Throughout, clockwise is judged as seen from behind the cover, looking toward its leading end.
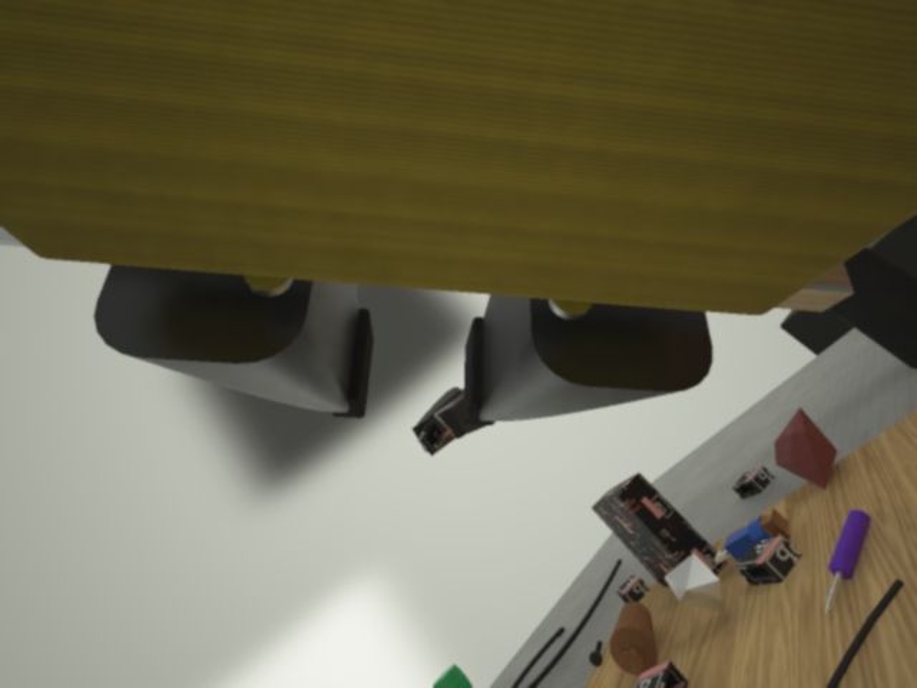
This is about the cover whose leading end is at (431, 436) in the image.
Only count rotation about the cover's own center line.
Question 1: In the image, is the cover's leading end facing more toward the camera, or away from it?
toward
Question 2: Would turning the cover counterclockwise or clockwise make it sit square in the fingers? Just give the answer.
counterclockwise
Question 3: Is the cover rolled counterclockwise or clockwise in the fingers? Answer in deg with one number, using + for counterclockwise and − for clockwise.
-21
